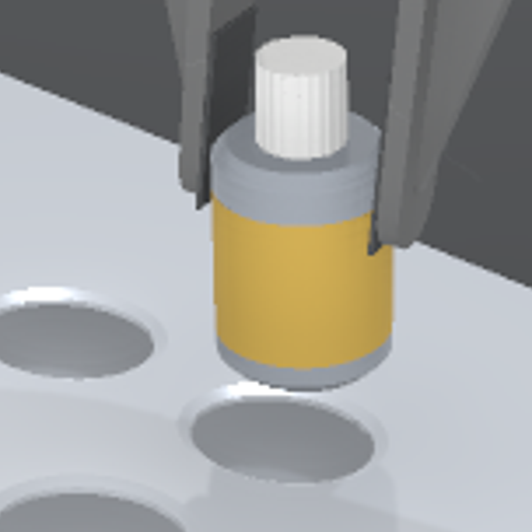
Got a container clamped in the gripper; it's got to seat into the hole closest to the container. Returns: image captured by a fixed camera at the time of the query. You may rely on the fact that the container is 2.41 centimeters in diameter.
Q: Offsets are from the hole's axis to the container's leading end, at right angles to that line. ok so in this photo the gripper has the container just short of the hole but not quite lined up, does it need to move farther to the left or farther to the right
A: farther to the left

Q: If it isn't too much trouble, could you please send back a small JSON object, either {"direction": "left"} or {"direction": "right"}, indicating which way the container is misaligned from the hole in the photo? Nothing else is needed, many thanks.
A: {"direction": "right"}

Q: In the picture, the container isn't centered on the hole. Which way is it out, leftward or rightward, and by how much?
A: Rightward, 1.7 mm

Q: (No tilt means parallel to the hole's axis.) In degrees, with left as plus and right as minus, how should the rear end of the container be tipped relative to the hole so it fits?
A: -6°

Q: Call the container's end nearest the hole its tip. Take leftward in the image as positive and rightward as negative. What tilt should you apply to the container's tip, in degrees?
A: 6°

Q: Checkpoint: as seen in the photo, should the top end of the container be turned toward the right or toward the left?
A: right

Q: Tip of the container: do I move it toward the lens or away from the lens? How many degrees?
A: Toward the lens, 5°

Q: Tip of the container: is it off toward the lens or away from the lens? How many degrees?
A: Away from the lens, 5°
